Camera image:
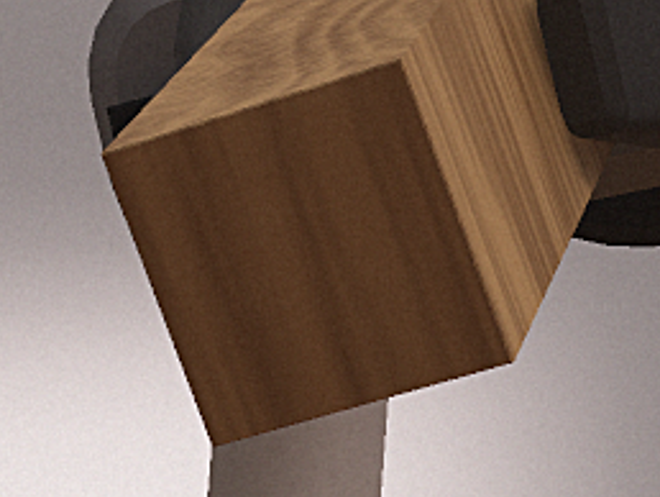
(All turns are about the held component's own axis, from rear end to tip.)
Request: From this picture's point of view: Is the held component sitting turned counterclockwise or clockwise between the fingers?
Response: Counterclockwise
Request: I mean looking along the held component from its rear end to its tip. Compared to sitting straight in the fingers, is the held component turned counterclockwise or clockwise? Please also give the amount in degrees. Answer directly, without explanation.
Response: Clockwise, 5 deg
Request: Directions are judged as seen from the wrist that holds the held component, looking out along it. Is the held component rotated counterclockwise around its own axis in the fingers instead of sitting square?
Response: No
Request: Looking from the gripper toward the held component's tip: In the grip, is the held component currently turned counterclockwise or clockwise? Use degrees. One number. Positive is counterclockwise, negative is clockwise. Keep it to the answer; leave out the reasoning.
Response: -5
